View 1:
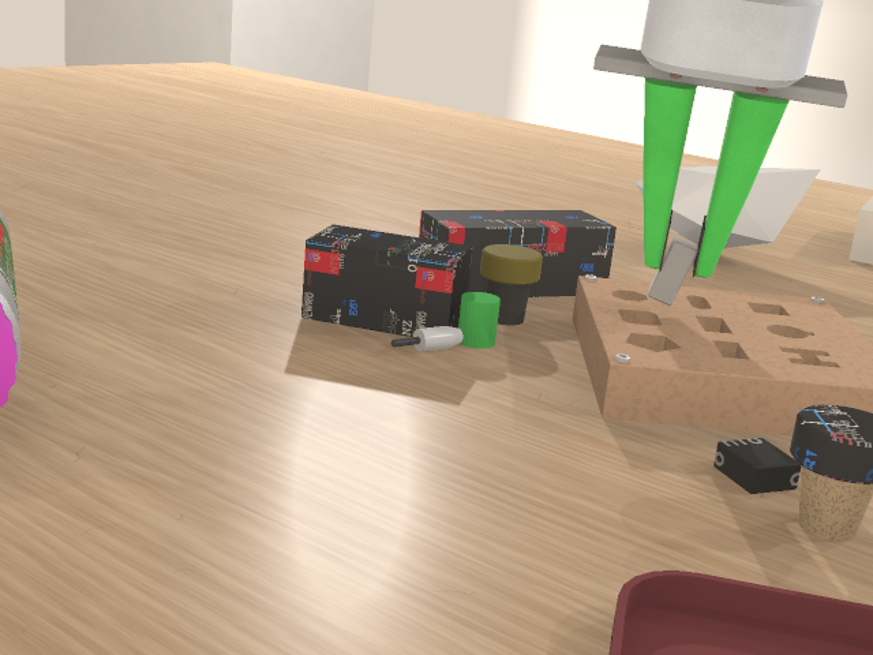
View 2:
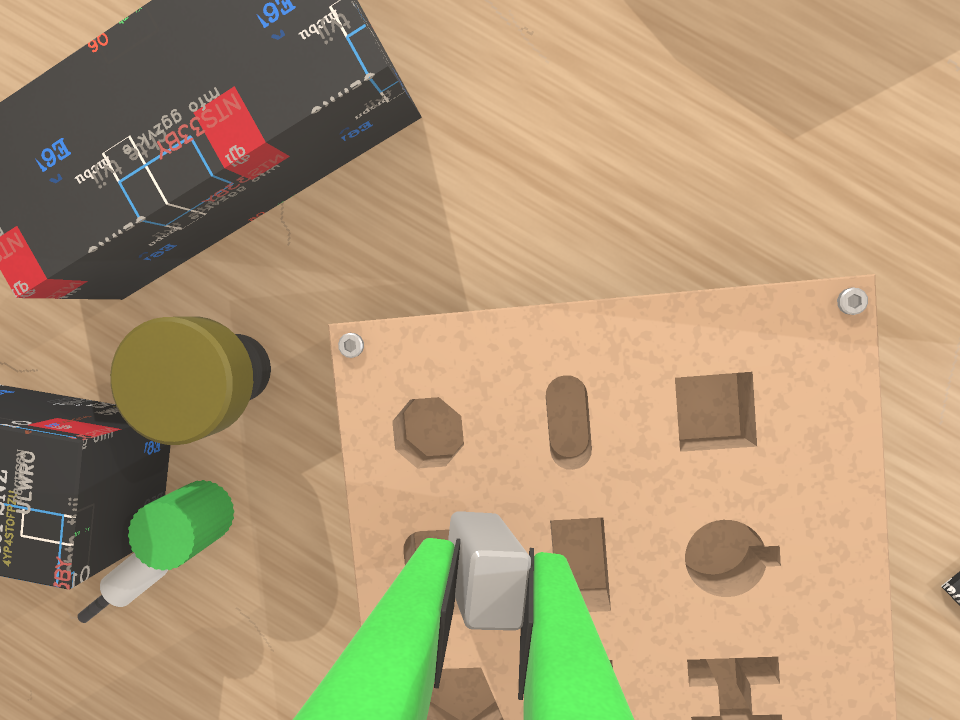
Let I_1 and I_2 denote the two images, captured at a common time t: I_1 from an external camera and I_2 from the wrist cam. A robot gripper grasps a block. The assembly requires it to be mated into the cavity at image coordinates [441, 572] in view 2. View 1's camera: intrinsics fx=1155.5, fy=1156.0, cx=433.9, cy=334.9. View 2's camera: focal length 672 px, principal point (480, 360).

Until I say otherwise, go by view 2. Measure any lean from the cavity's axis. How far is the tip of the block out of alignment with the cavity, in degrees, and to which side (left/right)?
15 degrees, left
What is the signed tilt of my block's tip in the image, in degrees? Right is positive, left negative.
-15°
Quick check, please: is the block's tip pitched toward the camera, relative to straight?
No
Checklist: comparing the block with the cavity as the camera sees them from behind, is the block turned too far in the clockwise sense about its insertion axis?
Yes
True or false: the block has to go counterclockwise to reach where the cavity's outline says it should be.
True.
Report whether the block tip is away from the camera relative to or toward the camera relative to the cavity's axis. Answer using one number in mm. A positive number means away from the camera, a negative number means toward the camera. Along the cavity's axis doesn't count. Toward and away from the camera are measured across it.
-12.2
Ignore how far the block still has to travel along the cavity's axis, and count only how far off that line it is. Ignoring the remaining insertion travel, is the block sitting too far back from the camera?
No.
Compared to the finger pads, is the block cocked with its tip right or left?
Left
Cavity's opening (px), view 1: (639, 317)
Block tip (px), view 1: (659, 298)
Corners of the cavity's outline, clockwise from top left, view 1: (617, 308), (655, 312), (663, 326), (623, 322)
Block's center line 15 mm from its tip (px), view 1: (673, 268)
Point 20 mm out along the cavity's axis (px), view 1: (646, 274)
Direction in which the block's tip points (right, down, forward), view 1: [-0.37, 0.88, 0.30]
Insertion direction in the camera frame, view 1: [-0.09, 0.94, 0.32]
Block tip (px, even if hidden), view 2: (472, 544)
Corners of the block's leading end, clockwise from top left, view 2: (454, 513), (497, 516), (491, 574), (447, 572)
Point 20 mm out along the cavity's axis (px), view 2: (426, 609)
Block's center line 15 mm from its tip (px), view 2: (485, 567)
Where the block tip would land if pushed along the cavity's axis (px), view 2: (476, 533)
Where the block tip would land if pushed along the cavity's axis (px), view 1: (657, 313)
